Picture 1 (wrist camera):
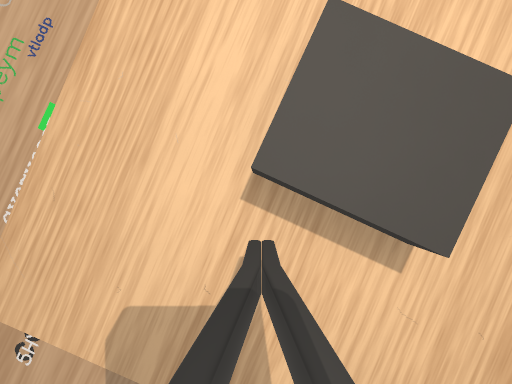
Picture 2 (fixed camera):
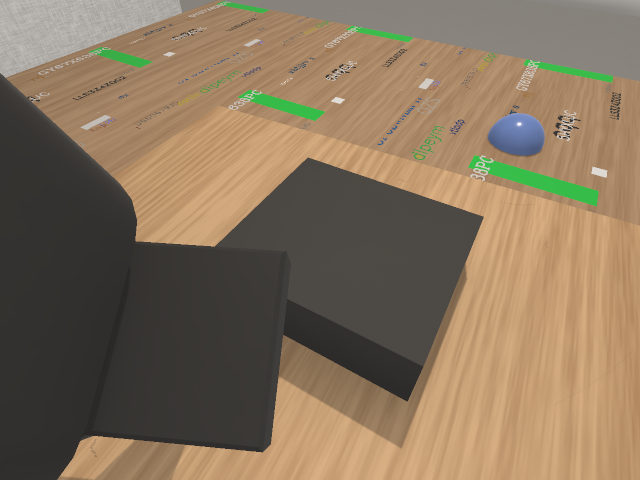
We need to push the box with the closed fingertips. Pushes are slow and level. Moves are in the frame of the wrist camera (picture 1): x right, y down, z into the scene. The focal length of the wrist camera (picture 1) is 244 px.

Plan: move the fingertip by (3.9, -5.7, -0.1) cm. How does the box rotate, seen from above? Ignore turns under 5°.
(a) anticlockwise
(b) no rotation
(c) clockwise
c

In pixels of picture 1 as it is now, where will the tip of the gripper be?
(338, 143)
